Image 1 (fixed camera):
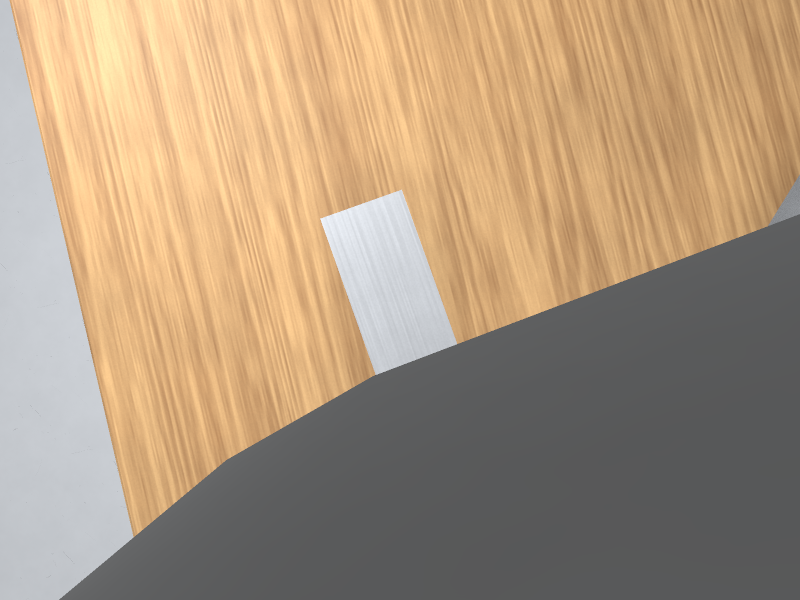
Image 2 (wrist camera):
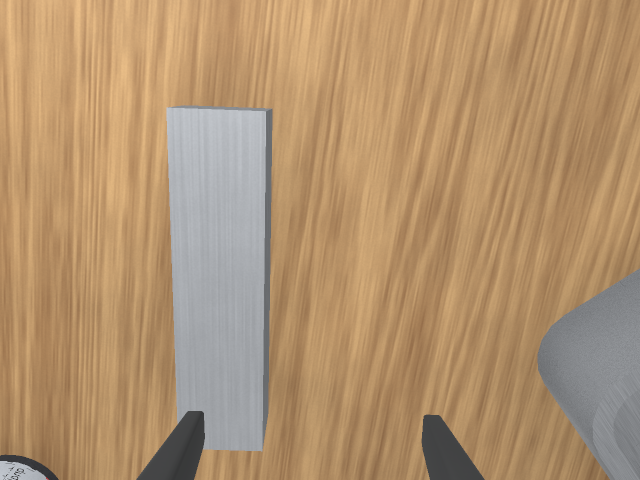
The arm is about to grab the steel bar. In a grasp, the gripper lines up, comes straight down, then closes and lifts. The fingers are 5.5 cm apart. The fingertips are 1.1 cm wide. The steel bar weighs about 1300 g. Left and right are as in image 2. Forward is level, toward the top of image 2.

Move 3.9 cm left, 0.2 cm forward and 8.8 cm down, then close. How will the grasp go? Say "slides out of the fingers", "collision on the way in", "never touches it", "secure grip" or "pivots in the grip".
never touches it
